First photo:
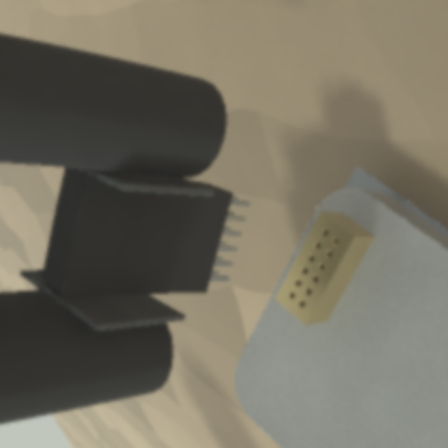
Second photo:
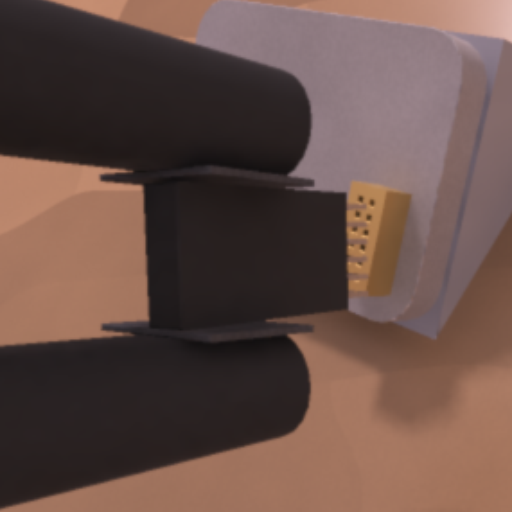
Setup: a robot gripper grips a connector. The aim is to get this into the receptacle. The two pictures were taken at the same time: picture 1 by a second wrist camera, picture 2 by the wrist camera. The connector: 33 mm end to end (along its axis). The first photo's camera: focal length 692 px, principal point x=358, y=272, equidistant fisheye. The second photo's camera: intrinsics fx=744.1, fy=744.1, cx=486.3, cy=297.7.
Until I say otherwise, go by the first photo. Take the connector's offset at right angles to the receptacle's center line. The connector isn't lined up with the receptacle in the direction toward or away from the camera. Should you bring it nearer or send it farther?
Nearer
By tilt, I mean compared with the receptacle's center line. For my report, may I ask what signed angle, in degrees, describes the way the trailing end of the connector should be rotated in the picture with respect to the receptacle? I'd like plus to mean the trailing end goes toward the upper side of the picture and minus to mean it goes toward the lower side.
-3°
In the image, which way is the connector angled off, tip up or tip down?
Tip down
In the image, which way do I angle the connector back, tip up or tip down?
Tip up
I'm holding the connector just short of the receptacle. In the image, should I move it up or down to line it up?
down
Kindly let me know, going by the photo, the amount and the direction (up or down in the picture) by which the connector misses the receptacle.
Up, 5 mm
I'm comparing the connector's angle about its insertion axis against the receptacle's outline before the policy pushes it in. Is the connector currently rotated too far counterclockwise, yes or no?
Yes.
